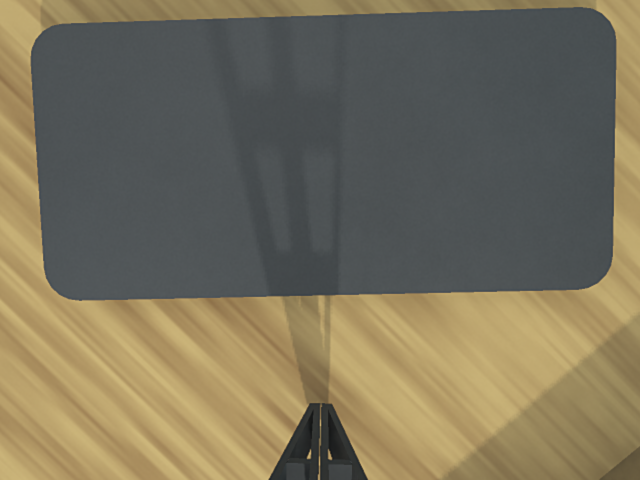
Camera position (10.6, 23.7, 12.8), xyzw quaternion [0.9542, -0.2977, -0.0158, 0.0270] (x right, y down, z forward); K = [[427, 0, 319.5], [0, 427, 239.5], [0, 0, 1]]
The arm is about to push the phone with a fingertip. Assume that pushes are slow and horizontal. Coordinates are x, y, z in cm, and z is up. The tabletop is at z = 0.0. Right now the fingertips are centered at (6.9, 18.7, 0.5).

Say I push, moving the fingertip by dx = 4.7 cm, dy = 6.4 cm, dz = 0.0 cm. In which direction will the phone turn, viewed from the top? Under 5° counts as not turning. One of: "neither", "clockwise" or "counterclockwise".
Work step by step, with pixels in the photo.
The push goes from (320, 420) to (328, 149).
In the photo, it goes mostly up.
The center of mass is at (323, 160).
The push's line passes through the center of mass.
Pushing up, through the center of mass, slides it with almost no turn.
Answer: neither

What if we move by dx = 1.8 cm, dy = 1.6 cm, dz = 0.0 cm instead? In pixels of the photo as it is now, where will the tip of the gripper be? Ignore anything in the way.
(340, 341)
